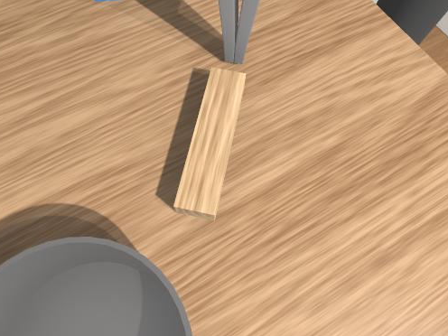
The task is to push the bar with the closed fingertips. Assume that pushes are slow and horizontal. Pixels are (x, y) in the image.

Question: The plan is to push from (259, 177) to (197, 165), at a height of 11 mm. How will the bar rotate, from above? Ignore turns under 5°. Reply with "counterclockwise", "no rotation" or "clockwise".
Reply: clockwise

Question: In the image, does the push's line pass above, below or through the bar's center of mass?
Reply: Below it

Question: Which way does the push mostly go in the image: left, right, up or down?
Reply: left
